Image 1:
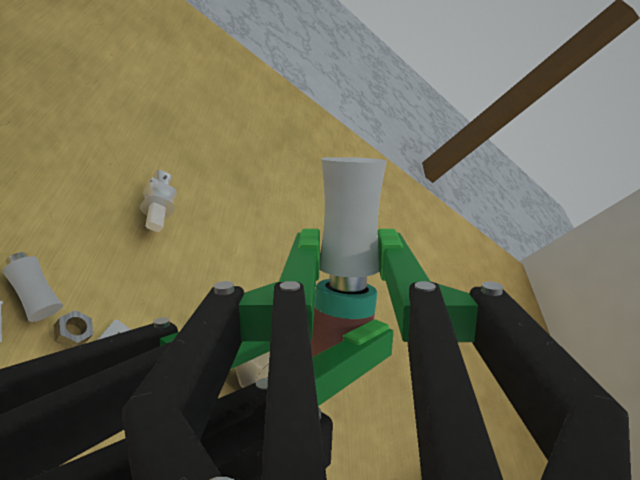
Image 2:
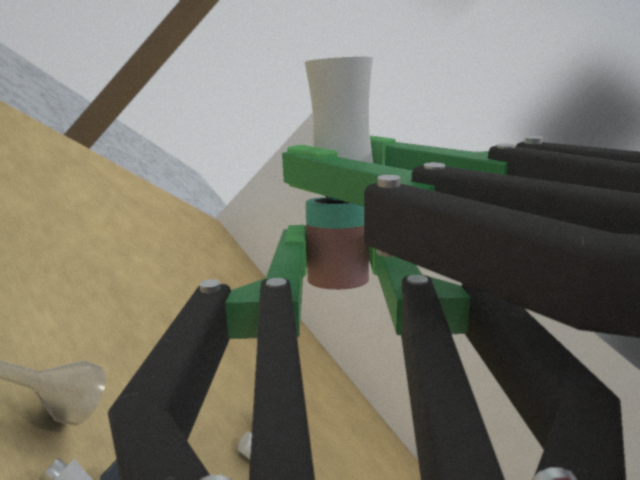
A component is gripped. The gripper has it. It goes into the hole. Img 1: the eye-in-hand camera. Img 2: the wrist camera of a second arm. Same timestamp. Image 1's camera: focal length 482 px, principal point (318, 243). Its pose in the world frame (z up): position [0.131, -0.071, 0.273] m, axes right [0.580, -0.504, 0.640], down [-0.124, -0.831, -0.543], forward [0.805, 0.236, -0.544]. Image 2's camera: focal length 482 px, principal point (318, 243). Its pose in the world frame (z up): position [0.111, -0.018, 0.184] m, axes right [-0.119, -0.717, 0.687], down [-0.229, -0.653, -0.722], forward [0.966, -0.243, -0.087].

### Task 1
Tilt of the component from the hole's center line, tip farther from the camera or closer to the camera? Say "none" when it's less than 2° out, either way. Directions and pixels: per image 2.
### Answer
Farther
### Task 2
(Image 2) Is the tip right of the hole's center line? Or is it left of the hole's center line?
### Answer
Right
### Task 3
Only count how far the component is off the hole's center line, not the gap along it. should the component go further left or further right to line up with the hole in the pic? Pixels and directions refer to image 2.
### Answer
further left
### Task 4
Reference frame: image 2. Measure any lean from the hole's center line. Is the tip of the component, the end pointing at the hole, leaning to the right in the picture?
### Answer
Yes
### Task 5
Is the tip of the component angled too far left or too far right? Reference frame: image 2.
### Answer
Too far right
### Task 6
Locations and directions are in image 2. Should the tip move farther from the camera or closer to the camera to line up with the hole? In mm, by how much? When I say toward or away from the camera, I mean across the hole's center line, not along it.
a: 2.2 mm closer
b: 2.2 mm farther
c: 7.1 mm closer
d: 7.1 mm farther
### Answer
b
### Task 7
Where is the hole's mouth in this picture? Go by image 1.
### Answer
(347, 287)
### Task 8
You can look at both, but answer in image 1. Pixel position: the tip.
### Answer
(348, 285)
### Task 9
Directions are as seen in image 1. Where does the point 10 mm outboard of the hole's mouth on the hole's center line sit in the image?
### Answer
(350, 258)
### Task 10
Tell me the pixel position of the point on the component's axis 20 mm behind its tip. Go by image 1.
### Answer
(350, 224)
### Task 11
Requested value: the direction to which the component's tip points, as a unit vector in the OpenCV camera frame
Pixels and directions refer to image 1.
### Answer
[-0.03, 0.97, 0.24]
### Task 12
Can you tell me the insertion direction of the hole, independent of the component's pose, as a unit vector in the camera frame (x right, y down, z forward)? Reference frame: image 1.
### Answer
[-0.10, 0.97, 0.22]
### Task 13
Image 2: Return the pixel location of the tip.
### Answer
(344, 196)
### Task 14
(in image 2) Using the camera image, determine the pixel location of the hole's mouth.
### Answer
(337, 200)
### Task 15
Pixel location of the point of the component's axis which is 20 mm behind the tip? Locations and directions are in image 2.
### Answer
(341, 131)
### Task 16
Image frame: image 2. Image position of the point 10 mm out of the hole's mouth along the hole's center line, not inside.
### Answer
(336, 168)
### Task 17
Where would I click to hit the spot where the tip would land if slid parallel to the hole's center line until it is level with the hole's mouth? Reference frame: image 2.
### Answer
(344, 201)
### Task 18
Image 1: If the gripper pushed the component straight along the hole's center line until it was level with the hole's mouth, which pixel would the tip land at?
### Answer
(347, 290)
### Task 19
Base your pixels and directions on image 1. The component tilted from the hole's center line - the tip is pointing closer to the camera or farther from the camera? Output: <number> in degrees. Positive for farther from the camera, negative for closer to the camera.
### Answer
2
